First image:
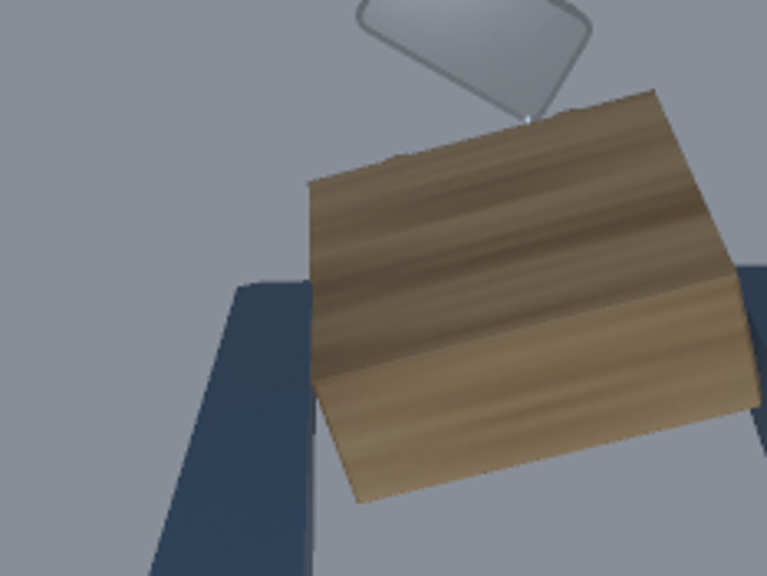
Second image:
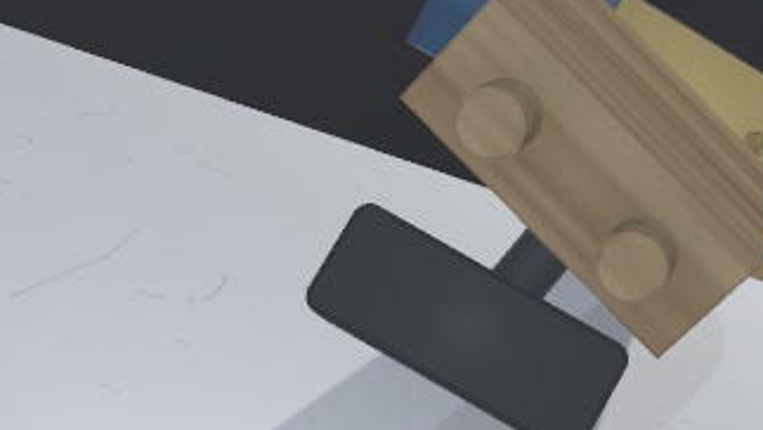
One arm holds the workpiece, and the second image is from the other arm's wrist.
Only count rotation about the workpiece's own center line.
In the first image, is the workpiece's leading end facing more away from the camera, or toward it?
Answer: away
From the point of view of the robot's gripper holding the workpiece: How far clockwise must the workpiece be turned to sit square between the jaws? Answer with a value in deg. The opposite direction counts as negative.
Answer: 14
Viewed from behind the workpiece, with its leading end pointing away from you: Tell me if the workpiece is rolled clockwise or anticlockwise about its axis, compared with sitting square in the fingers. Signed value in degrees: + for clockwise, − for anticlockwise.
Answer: -14
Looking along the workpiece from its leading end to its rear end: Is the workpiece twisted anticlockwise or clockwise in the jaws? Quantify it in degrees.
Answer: clockwise, 14°
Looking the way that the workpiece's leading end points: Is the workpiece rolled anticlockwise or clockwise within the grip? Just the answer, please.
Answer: anticlockwise
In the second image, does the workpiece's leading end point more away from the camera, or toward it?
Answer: toward
